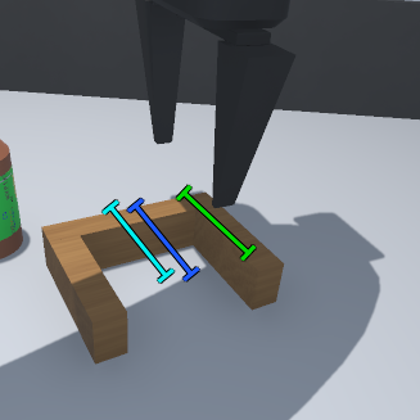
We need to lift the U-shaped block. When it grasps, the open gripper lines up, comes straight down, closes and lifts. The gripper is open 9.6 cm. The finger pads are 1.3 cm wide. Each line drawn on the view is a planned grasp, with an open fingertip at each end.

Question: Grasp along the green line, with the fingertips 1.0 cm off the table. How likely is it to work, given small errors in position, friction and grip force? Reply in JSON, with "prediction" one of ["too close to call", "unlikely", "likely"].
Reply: {"prediction": "unlikely"}
